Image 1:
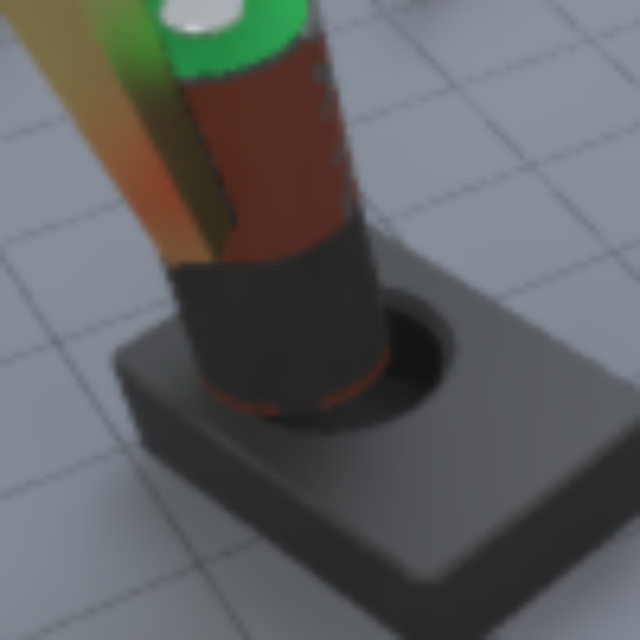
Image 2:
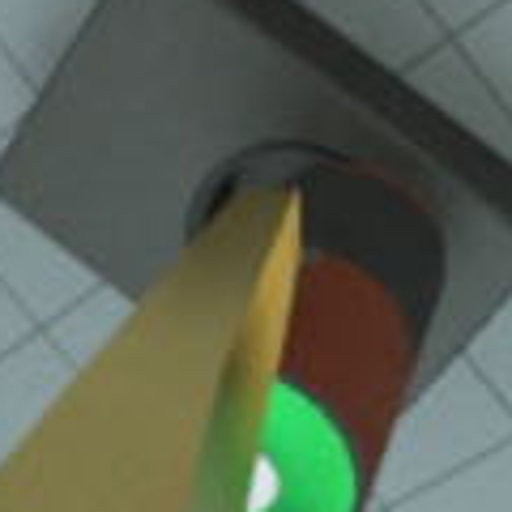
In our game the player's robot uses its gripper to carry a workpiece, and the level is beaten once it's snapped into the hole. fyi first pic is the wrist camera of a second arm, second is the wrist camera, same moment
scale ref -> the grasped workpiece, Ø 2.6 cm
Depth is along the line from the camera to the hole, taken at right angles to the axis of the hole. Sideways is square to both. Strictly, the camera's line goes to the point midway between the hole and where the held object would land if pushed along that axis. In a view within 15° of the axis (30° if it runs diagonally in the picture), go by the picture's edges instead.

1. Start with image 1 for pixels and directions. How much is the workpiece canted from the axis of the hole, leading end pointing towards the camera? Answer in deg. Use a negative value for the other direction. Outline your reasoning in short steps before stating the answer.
If it were straight, the workpiece would be seen about 50° from end-on
It's seen about 50° from end-on
Its back end leans 50 - 50 = 0°
So: 0
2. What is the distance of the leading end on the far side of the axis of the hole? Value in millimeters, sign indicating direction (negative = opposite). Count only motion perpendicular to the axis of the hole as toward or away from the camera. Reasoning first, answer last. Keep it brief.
Image 1: leading end at [295, 351], hole at [343, 356]
Image 2: leading end at [346, 256], hole at [296, 251]
Let g be the gap along the axis, d the offset away from image 1's camera, and s the offset to the right in image 1
s ≈ -6.1 mm
In image 1 it looks 1.8 mm out along the axis: 0.77 g + 0.64 d + 0.01 s = 1.8
In image 2 it looks 5.8 mm across the axis (right is positive): 0.79 d - 0.62 s = 5.8
Solving: g = 0.3 mm, d = 2.6 mm
So: 2.6
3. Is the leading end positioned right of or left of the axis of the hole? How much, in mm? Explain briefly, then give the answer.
Leading end at [295, 351], hole at [343, 356]
Gap along the axis ≈ 0.2 mm
Pushed straight in, it lands at [295, 352]
Its miss has a component of 45.6 px left
Scale that way ≈ 7.52 px/mm
Offset = 45.6 / 7.52 = 6.1 mm
So: 6.1 mm left
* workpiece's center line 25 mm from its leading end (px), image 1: [253, 198]
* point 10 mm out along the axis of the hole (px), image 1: [329, 298]
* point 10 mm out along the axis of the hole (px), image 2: [276, 285]
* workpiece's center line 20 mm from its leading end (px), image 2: [309, 329]
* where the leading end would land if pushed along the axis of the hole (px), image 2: [346, 256]
